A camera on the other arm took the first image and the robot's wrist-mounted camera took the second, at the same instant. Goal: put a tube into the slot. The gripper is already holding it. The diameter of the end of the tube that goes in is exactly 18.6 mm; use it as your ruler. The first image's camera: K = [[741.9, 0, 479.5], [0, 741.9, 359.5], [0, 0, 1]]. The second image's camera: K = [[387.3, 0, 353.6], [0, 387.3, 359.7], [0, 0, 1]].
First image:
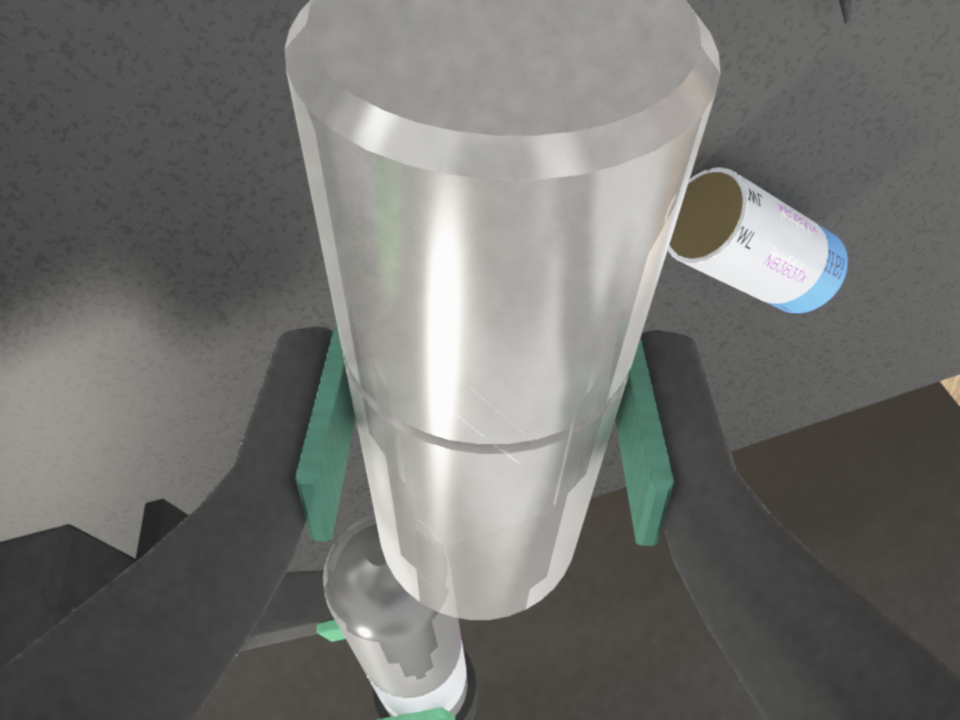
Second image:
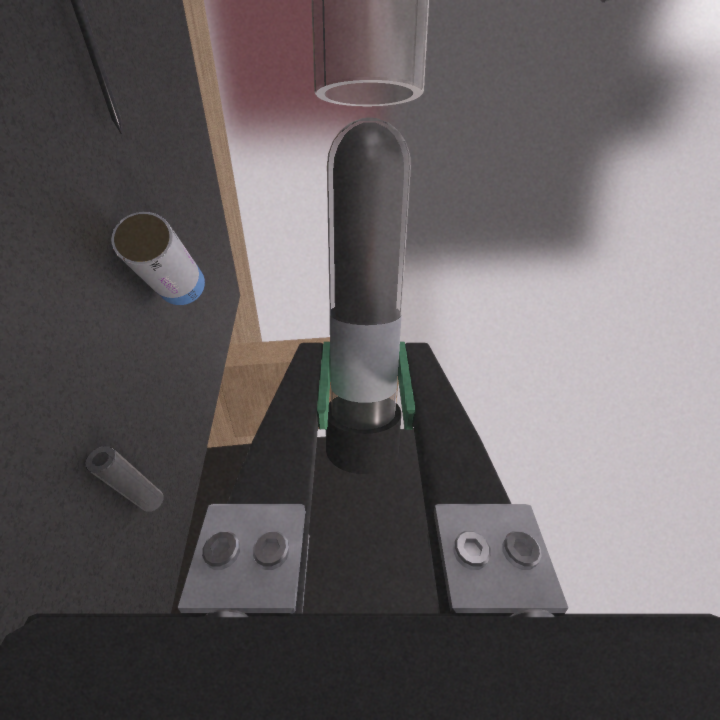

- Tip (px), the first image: (379, 552)
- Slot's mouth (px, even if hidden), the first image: (478, 522)
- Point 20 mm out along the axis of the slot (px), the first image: (475, 579)
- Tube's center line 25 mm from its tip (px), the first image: (399, 611)
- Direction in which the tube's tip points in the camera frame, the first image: [-0.02, -0.60, -0.80]
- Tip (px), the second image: (369, 118)
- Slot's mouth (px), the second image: (368, 94)
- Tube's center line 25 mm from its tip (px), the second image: (366, 241)
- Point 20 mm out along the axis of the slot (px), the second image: (367, 187)
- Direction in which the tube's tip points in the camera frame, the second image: [0.01, -0.90, -0.43]
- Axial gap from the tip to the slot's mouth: 7 mm
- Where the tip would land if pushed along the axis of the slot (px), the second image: (370, 78)
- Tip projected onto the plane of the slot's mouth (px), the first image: (374, 530)

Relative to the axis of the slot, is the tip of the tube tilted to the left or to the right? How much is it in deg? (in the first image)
Left, 3°

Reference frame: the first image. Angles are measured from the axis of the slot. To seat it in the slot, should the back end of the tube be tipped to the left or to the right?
left

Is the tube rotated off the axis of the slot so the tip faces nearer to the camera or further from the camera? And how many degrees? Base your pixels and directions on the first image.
0°

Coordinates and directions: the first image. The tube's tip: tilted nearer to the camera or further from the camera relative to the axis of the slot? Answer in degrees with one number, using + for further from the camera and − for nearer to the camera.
0

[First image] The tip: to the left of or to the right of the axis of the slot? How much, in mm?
Left, 13 mm

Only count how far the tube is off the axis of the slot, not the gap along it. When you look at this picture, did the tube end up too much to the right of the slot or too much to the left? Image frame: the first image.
left

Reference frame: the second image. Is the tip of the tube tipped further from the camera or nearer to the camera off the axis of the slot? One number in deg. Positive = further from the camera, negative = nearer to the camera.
-3
